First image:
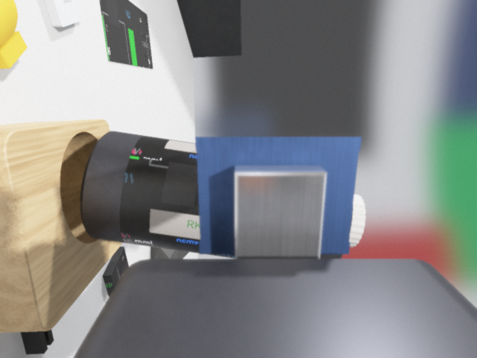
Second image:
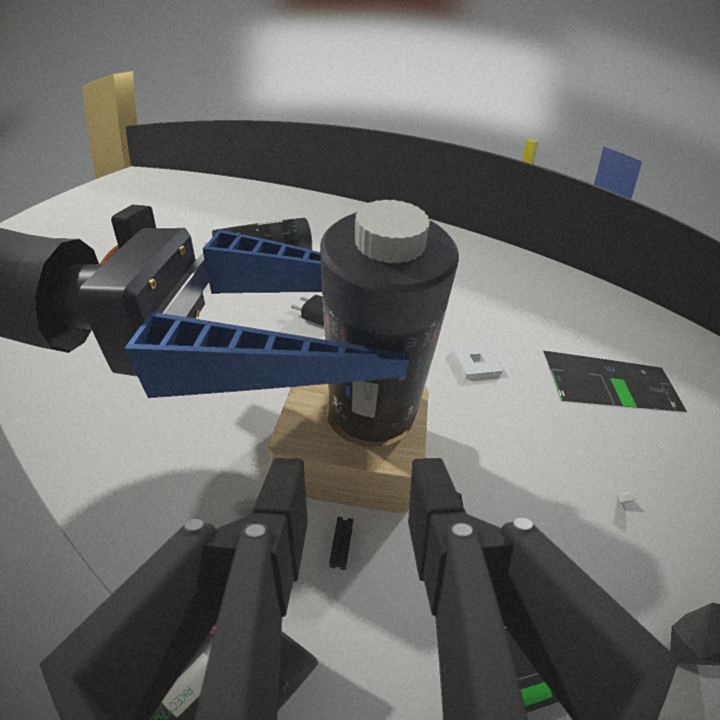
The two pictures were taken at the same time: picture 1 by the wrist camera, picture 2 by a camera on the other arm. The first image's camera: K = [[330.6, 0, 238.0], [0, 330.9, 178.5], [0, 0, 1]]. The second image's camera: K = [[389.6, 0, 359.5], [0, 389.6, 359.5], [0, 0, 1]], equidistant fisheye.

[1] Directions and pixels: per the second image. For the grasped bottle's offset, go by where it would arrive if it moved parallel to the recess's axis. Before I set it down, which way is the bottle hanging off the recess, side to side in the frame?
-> Right

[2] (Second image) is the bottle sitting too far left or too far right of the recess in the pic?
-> too far right

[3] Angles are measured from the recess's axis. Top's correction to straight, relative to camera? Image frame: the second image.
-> 11° away from the camera.

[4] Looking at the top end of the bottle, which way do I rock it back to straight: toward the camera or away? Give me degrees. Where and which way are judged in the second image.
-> Away from the camera, 11°

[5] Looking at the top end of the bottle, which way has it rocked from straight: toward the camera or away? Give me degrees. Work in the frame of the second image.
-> Toward the camera, 11°

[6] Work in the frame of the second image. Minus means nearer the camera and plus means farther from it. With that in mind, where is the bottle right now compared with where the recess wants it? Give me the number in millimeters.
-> +1.2 mm

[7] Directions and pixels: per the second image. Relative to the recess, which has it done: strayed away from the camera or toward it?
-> away
